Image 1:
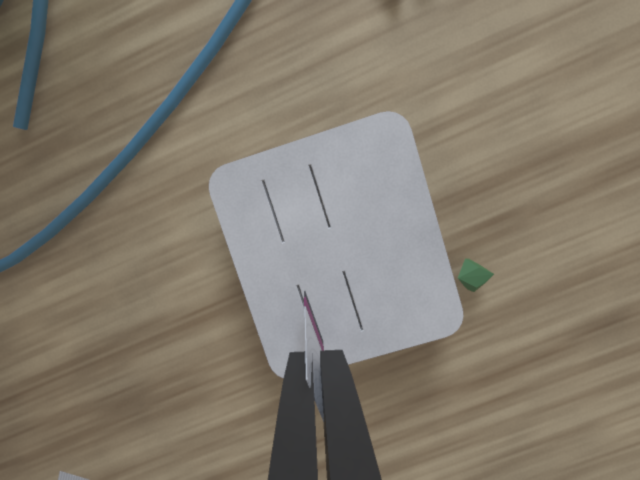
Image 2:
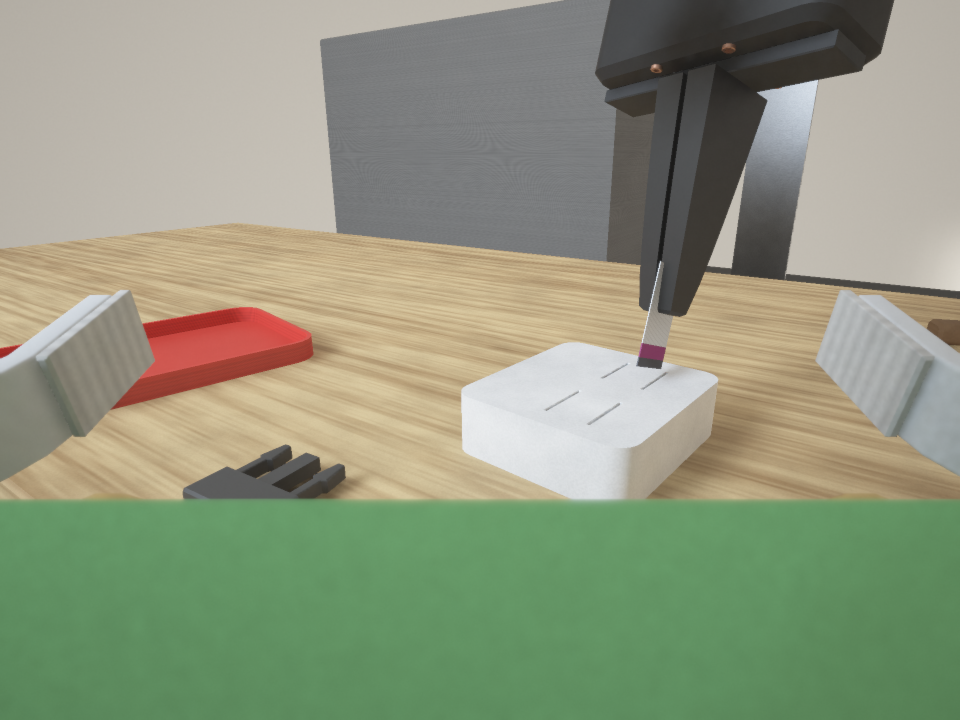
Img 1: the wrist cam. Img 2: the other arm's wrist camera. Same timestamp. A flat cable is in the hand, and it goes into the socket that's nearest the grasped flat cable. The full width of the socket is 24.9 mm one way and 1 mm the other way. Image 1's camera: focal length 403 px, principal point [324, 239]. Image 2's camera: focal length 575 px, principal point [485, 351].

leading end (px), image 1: [313, 316]
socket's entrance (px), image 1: [307, 314]
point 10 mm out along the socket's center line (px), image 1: [304, 323]
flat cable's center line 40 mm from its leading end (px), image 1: [318, 398]
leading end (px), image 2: [649, 367]
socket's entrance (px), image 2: [654, 380]
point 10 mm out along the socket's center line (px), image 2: [657, 358]
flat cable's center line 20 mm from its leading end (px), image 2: [659, 322]
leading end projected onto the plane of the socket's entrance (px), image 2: [648, 378]
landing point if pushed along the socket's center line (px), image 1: [314, 312]
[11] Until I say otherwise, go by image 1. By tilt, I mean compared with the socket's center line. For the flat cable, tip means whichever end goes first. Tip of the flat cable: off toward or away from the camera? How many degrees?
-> Toward, 16°
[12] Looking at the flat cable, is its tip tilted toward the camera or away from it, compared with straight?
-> toward
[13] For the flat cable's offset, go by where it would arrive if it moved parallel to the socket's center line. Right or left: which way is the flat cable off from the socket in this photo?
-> It's off to the right.
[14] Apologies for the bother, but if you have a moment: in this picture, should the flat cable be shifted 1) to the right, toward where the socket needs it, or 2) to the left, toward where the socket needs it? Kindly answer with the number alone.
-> 2
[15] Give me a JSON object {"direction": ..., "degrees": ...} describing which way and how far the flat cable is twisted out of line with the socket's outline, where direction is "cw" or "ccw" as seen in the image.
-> {"direction": "cw", "degrees": 2}
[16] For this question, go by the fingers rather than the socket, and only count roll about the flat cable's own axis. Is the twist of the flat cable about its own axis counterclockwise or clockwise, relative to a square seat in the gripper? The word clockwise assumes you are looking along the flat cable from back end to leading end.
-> counterclockwise
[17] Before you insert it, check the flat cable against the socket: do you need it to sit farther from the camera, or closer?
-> Farther
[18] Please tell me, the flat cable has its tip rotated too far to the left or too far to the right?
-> Too far to the left.
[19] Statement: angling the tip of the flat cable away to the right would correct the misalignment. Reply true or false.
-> true
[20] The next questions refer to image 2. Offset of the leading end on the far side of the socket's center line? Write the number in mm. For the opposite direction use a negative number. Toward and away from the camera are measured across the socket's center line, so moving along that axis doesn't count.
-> +1.2
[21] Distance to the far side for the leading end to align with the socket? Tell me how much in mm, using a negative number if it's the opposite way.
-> -1.2
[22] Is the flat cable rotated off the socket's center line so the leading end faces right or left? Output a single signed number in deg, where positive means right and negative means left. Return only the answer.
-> -7
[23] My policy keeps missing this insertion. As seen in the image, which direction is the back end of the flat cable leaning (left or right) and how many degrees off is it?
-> Right, 7 degrees
